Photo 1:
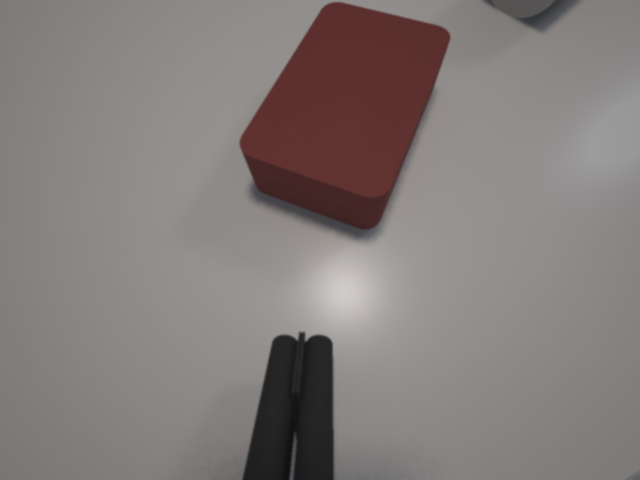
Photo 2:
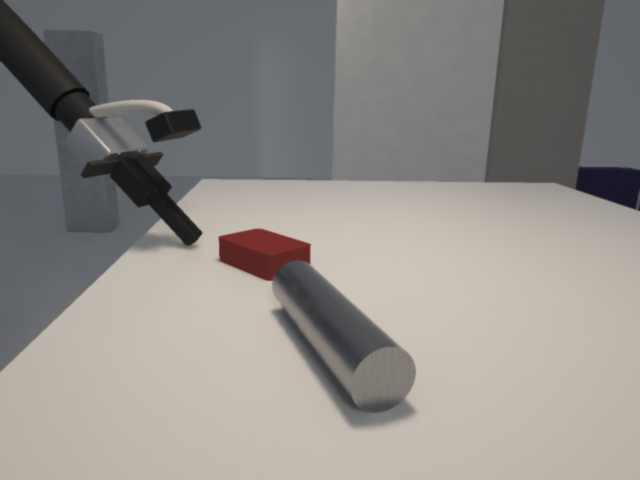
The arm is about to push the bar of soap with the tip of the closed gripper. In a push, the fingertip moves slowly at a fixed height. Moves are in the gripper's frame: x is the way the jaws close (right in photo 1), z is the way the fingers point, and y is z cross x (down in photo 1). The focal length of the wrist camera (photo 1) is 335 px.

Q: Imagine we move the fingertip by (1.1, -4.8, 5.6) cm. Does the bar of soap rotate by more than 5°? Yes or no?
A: No

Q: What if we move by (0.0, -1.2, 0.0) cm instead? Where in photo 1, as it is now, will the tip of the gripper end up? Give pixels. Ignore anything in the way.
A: (301, 327)
